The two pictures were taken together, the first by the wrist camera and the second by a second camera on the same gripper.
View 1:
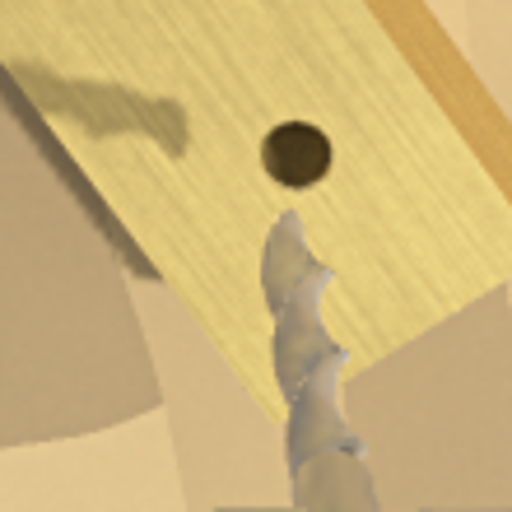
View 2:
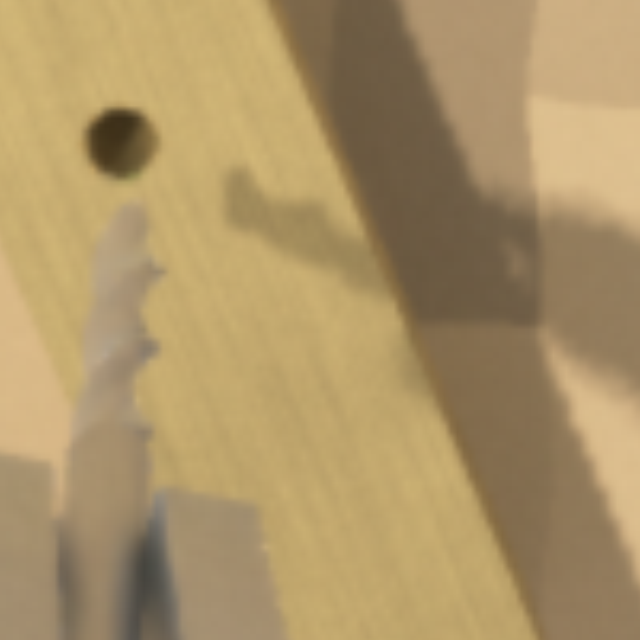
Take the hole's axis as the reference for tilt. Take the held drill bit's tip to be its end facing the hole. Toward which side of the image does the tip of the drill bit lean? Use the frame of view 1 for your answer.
Left
